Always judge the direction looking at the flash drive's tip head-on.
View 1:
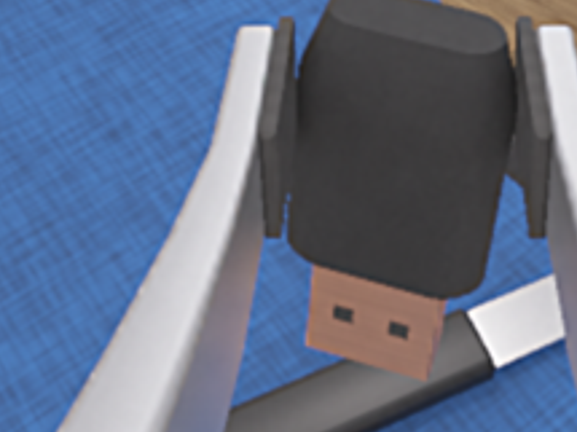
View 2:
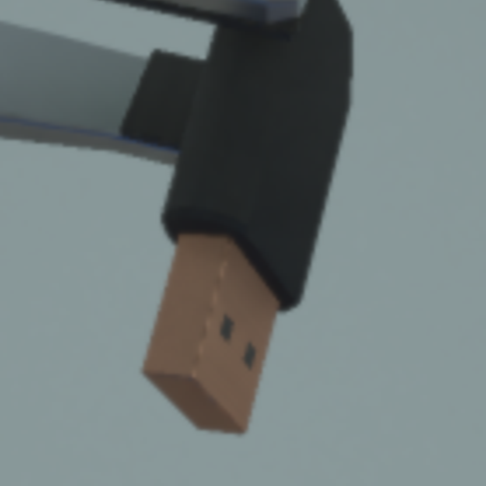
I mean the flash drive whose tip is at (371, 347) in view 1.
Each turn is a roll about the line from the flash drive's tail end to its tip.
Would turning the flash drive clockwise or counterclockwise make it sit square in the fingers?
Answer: clockwise

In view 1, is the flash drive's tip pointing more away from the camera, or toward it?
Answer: away
